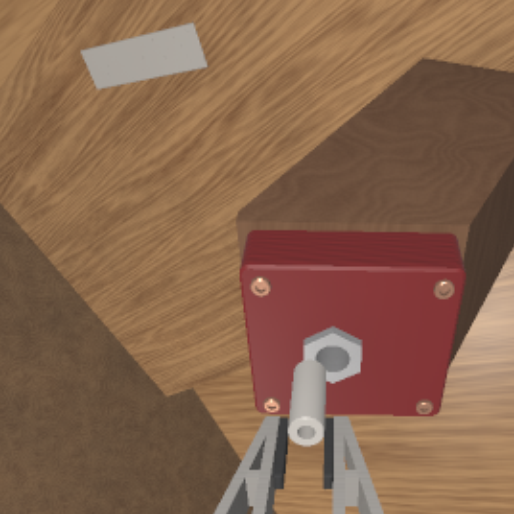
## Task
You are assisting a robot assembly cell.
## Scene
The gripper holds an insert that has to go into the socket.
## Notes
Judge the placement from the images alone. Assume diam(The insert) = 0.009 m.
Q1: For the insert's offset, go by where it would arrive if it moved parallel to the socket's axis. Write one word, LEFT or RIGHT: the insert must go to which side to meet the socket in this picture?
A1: RIGHT
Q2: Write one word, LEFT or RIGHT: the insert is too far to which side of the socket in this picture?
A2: LEFT
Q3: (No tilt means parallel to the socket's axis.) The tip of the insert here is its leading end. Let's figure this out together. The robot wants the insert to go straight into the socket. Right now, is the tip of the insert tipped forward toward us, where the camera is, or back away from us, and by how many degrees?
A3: Back away from us, 9 degrees.
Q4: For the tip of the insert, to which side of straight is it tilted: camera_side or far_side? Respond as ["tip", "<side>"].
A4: ["tip", "far_side"]
